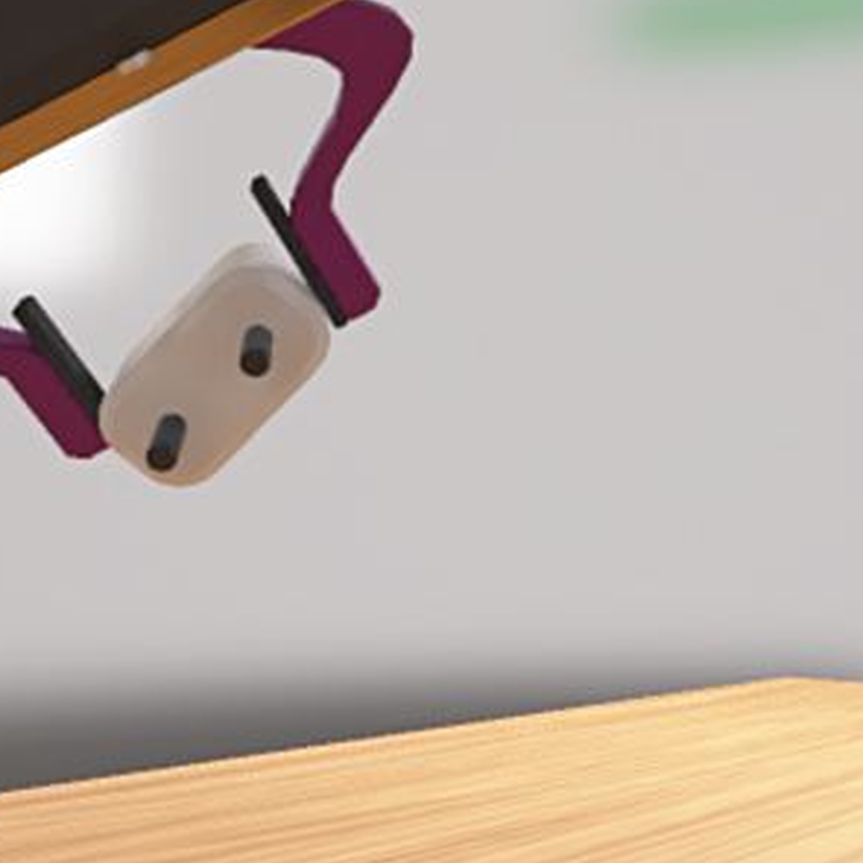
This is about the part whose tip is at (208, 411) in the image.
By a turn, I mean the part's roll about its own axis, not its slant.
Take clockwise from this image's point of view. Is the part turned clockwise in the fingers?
No
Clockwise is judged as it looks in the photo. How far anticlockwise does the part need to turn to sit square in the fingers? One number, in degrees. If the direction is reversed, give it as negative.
-17
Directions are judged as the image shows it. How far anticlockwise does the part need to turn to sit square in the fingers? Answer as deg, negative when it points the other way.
-17
